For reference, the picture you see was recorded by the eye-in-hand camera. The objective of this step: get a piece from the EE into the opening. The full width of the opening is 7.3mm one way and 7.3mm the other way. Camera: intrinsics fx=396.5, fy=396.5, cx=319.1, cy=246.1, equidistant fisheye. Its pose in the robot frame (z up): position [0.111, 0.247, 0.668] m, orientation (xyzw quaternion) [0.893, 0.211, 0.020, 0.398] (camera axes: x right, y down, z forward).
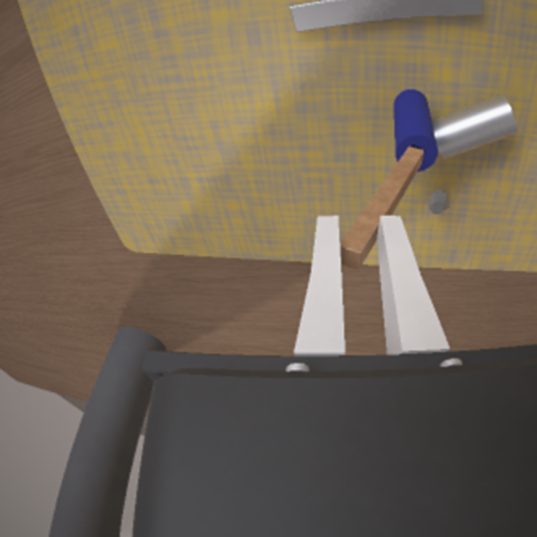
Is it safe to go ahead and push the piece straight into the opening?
No. Tilt the piece's back end 15.6° right and 12.4° to the far side, pivoting on its tip. Turn it 23.4° clockwise, as seen from its back end. Move the piece 4.5 mm to the far side. Then slide it straight in.
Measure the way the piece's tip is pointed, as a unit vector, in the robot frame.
[0.34, 0.00, -0.94]
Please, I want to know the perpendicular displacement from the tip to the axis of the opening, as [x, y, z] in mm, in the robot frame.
[2.9, -3.4, 0.0]
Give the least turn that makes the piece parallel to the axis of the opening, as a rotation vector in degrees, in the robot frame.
[0, 20, 0]
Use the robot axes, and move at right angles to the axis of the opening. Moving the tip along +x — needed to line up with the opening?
yes
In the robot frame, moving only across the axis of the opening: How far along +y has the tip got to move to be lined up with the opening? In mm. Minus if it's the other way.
-3.4
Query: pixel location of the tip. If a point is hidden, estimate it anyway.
[415, 155]
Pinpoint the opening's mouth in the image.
[415, 153]
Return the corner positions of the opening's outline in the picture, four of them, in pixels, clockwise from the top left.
[413, 144], [426, 151], [418, 161], [405, 155]
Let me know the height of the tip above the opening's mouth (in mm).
8.6 mm
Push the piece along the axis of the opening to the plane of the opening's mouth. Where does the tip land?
[414, 145]
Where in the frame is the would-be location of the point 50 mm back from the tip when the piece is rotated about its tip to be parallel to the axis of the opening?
[422, 229]
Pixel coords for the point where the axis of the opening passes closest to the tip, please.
[416, 163]
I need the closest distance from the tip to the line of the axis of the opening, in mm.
4.5 mm
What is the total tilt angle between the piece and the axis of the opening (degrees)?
19.8°
